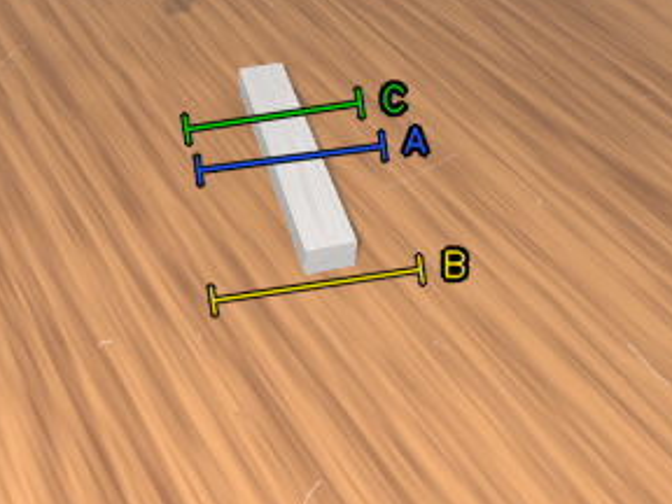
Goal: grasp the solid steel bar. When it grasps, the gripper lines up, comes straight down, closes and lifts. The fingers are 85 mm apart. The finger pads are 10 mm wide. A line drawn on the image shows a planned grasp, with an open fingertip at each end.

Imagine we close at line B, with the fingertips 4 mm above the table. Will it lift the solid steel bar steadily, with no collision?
No
